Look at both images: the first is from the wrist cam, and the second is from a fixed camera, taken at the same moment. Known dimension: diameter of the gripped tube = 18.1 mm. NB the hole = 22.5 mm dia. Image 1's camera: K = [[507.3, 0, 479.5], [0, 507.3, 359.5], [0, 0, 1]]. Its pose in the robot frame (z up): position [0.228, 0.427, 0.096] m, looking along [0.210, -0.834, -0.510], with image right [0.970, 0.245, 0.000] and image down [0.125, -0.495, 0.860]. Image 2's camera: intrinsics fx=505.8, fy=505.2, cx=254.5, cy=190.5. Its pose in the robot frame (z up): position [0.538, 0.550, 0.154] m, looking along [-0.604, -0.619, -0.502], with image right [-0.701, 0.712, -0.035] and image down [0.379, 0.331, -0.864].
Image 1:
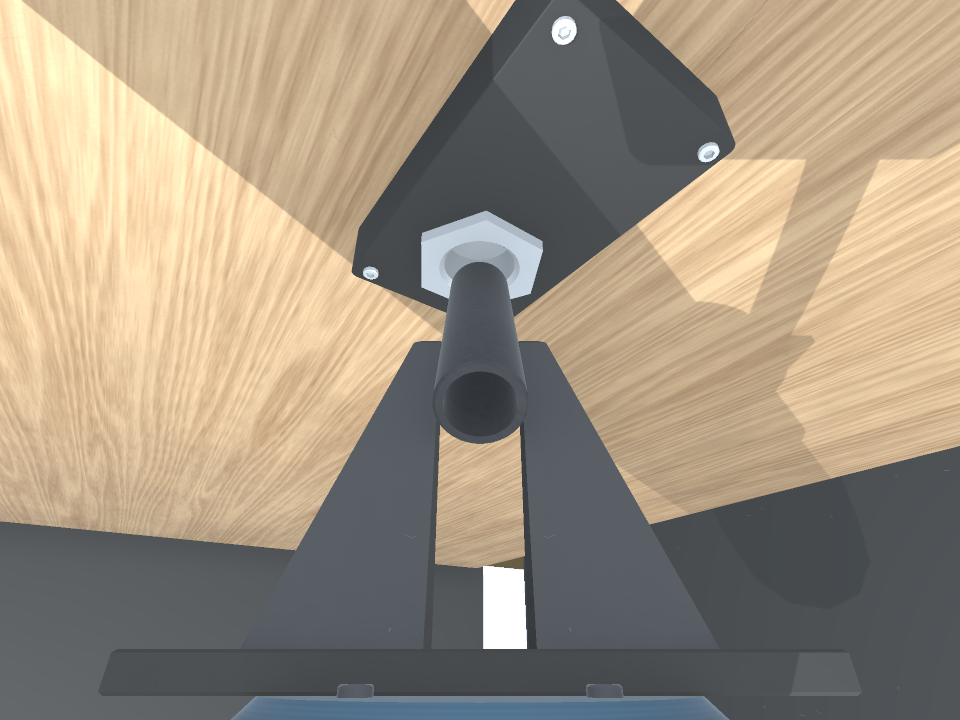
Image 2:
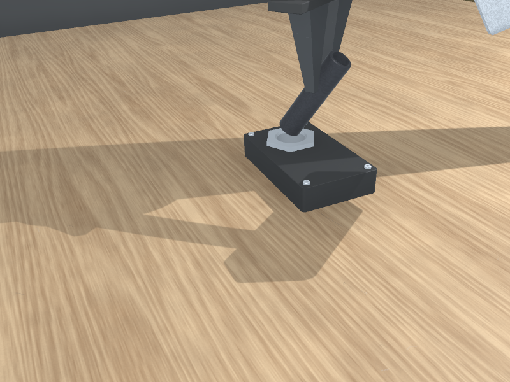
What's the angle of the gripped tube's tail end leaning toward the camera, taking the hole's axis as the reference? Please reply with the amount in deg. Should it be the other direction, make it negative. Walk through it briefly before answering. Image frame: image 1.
If it were straight, the gripped tube would be seen about 51° from end-on
It's seen about 17° from end-on
Its tail end leans 51 - 17 = 34° toward the camera, so its leading end points away from the camera
So: 34
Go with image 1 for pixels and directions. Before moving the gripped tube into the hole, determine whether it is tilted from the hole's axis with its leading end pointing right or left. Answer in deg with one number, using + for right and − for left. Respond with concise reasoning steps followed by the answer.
Leading end at [479, 290]
50 mm back along its center line: [480, 356]
If it were straight, that would be at [479, 439]
The difference has a component of 0.6 px right
At about 4.09 px/mm, that's 0.6 / 4.09 = 0.1 mm
Its tail end leans asin(0.1 / 50) = 0° that way
So: 0
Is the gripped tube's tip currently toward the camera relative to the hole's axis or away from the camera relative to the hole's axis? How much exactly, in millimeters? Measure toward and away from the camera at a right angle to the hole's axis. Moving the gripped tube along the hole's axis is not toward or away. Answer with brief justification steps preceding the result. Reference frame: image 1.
Image 1: leading end at [479, 290], hole at [479, 269]
Image 2: leading end at [289, 127], hole at [290, 136]
Let g be the gap along the axis, d the offset away from image 1's camera, and s the offset to the right in image 1
s ≈ 0.0 mm
In image 1 it looks 6.3 mm out along the axis: 0.76 g + 0.65 d = 6.3
In image 2 it looks -1.2 mm across the axis (right is positive): -0.89 d - 0.45 s = -1.2
Solving: g = 7.1 mm, d = 1.3 mm
So: Away, 1.3 mm
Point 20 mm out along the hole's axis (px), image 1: [479, 321]
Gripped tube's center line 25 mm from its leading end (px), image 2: [305, 105]
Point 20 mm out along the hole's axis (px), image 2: [291, 112]
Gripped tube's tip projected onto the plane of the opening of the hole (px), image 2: [289, 135]
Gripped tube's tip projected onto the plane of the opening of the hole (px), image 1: [479, 272]
